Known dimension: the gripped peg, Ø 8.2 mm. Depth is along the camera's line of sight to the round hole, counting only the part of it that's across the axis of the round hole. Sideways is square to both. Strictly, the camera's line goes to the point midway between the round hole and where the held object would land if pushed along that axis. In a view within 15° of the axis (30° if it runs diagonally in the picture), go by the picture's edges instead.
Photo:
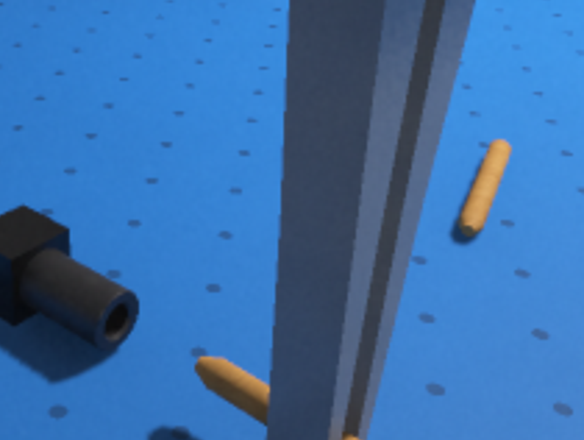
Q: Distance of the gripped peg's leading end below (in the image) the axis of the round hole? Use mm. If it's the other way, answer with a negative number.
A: -1.1

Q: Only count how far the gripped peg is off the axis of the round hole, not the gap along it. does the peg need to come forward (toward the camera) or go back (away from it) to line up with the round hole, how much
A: back, 4.6 mm

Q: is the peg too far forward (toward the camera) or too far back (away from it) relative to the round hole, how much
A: too far forward, 4.6 mm
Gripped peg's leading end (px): (200, 364)
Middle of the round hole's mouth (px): (118, 321)
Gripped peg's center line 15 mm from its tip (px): (249, 394)
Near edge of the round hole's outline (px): (109, 316)
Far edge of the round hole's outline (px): (126, 326)
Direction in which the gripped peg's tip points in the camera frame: [-0.72, -0.31, 0.62]
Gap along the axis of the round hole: 29.3 mm
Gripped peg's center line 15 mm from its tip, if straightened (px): (250, 393)
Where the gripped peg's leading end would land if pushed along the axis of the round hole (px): (112, 313)
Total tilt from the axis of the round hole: 1.6°
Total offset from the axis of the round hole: 4.8 mm
